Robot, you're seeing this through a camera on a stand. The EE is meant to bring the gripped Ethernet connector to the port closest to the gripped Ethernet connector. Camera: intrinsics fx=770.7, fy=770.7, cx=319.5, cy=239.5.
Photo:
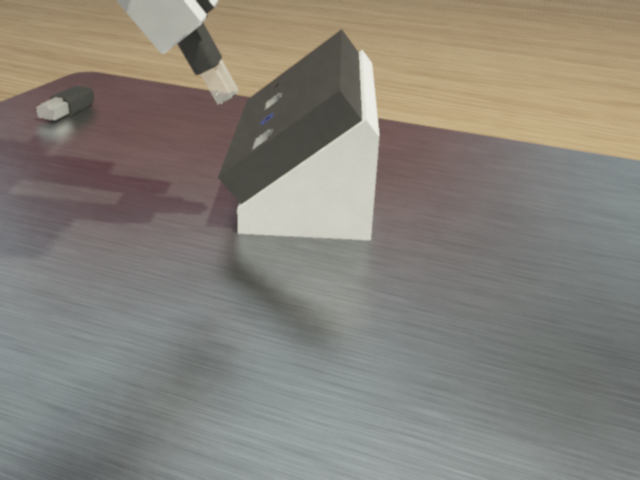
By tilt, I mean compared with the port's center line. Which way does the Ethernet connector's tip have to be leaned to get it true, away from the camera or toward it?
Toward

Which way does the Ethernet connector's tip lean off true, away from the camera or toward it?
Away

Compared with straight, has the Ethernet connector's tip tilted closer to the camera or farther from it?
Farther from the camera.

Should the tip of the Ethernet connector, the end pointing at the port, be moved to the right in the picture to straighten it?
Yes

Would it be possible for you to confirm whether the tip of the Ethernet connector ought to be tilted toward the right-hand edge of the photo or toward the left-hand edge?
It ought to be tilted toward the right-hand edge.

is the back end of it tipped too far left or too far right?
right
